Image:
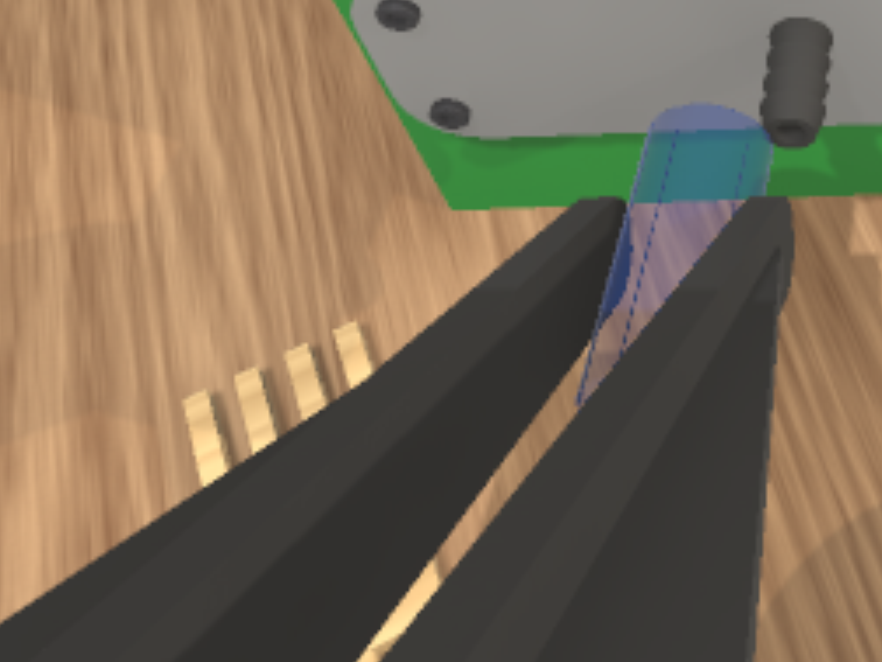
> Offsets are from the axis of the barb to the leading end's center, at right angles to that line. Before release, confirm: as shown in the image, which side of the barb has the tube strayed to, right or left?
Left

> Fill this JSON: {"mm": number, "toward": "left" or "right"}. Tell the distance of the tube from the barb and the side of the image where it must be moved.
{"mm": 8, "toward": "right"}

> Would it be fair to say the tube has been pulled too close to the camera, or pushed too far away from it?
pushed

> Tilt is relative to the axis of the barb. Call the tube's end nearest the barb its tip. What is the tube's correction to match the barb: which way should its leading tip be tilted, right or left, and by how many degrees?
Left, 3 degrees

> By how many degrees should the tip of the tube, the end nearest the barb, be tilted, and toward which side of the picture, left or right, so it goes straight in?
3° to the left
